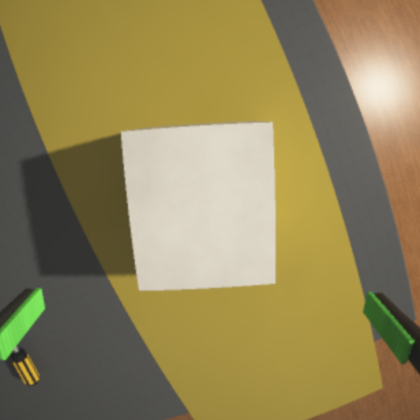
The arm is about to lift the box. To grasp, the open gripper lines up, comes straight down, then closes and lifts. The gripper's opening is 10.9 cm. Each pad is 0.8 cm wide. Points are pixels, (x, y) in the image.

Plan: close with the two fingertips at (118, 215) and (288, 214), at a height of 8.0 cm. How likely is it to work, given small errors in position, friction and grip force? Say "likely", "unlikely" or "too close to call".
too close to call
